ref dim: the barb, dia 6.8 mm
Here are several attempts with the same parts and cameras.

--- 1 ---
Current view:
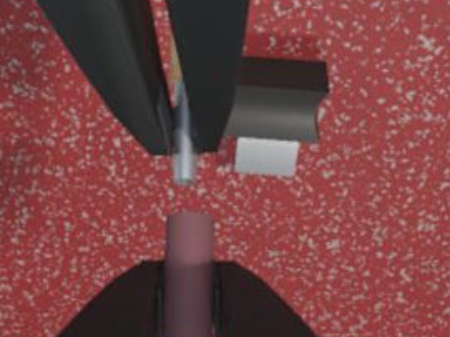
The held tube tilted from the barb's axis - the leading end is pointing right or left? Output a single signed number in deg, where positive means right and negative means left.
1
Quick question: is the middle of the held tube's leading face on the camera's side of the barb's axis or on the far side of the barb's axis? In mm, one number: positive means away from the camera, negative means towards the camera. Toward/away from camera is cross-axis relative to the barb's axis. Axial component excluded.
4

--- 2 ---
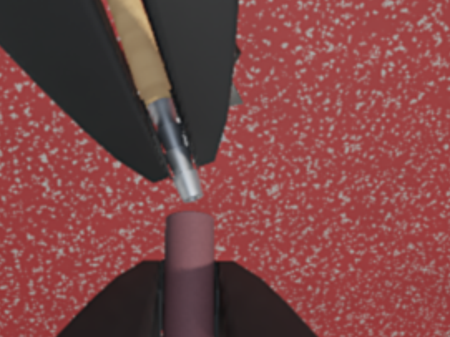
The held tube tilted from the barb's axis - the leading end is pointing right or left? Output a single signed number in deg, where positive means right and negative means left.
19

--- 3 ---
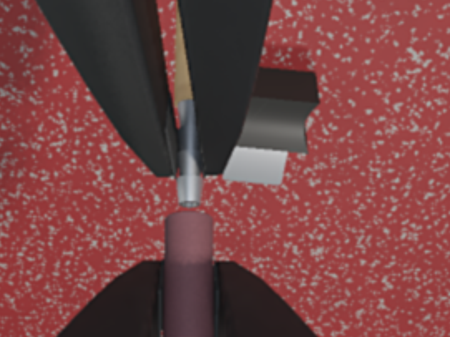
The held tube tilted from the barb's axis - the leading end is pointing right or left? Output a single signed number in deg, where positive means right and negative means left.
0
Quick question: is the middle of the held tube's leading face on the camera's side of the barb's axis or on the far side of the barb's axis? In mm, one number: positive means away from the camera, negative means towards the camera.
3

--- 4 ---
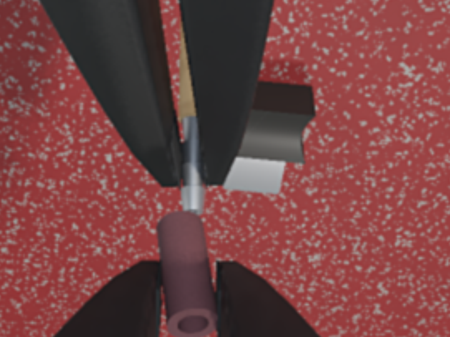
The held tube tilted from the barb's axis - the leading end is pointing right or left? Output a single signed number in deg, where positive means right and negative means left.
-7
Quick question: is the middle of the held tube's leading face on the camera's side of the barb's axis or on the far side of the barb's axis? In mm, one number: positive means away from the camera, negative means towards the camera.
-4

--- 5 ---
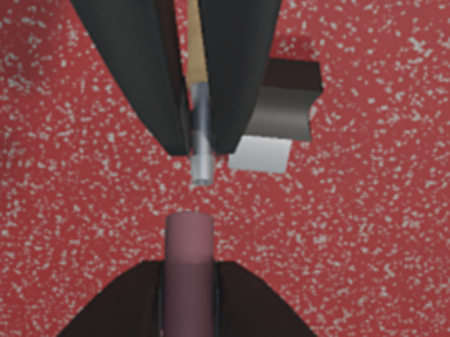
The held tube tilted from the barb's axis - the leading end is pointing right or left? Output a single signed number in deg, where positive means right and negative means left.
0
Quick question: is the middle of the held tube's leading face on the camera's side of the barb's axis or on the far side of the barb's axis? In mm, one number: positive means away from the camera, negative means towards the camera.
-2

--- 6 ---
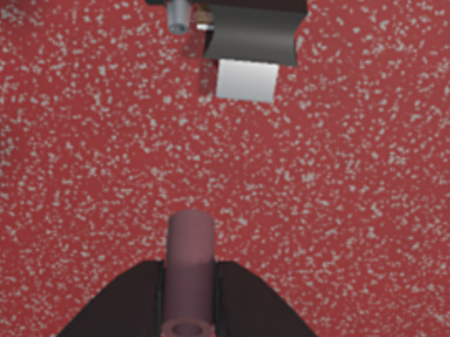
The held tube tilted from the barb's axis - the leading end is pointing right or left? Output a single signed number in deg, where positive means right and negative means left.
2
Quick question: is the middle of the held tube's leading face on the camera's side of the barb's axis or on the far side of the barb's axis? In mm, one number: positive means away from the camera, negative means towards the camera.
8

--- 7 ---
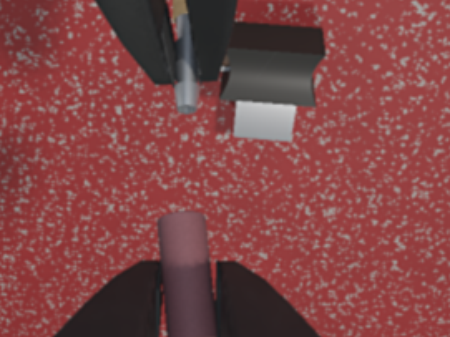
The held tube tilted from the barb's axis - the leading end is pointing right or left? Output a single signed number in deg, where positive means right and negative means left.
-6
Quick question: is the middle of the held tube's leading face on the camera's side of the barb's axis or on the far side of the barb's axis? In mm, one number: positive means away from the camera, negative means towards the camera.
1

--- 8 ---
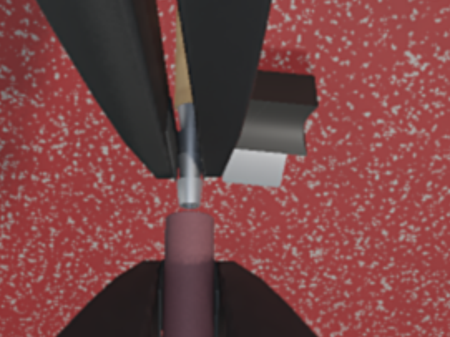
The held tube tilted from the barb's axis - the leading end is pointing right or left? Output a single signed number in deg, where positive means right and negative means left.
0
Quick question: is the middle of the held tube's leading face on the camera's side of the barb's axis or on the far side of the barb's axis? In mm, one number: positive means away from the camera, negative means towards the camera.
0
